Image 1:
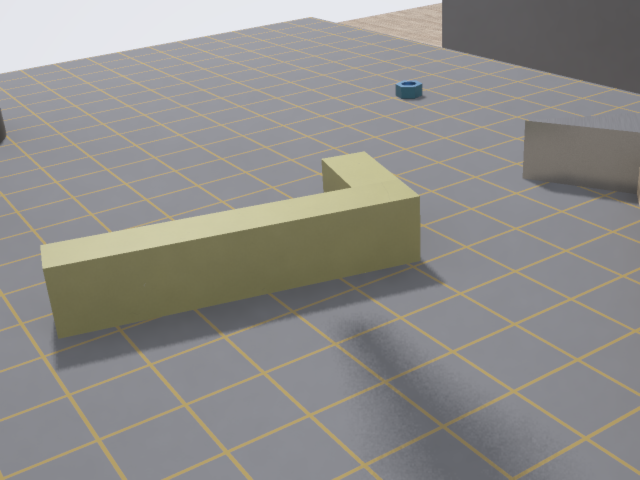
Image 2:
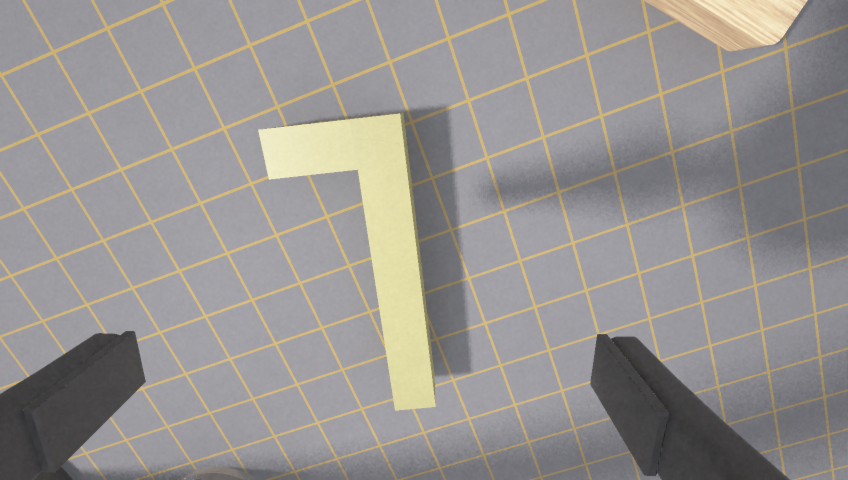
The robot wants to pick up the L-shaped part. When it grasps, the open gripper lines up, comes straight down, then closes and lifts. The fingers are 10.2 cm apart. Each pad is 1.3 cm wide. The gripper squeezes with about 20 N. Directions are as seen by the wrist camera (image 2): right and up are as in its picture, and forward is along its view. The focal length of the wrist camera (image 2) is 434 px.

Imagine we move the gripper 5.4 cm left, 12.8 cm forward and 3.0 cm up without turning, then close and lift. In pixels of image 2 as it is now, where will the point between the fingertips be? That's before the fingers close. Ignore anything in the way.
(295, 233)

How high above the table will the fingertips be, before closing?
0.4 cm

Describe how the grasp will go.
A finger hits the L-shaped part on the way in.

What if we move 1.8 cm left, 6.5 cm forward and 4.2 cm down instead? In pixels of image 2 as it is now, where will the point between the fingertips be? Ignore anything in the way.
(341, 423)

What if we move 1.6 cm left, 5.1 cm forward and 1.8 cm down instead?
(340, 370)

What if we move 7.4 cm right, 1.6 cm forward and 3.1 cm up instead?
(656, 222)

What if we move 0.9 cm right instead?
(406, 357)

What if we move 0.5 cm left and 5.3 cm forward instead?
(371, 316)

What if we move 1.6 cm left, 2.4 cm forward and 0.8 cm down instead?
(322, 362)

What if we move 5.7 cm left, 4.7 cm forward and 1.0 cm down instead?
(214, 350)
